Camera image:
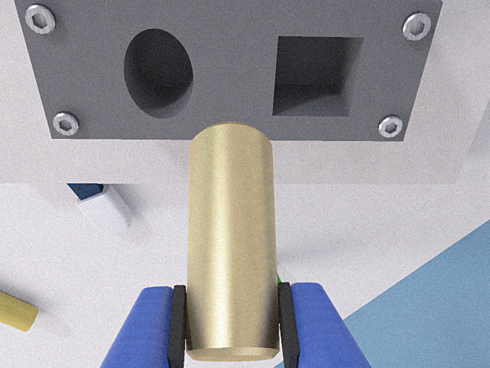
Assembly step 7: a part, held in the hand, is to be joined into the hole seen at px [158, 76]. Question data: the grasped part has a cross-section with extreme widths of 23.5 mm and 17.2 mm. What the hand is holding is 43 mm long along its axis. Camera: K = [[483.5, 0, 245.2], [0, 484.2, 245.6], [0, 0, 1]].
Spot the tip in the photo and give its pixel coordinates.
[230, 148]
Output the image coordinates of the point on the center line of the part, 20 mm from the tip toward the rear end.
[231, 240]
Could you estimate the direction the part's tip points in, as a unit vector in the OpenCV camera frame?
[-0.02, -0.96, 0.28]
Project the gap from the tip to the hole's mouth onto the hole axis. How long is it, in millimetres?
37.4 mm
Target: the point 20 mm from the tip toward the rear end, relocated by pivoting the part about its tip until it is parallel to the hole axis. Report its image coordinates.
[232, 208]
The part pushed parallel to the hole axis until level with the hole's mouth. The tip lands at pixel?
[228, 72]
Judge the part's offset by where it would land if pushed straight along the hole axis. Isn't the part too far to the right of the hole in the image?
Yes
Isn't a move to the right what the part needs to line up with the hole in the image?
No
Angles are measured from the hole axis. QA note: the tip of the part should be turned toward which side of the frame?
Right
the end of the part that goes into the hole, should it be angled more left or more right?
right
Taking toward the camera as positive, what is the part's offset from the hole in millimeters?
3.8 mm
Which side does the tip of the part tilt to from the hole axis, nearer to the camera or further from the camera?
nearer
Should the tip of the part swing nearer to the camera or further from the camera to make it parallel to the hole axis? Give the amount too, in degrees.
31° further
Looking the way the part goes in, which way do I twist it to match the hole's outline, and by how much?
Clockwise, 2°
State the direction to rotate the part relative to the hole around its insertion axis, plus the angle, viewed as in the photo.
clockwise, 2°
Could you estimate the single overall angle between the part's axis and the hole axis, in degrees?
31
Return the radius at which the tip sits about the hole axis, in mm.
18.4
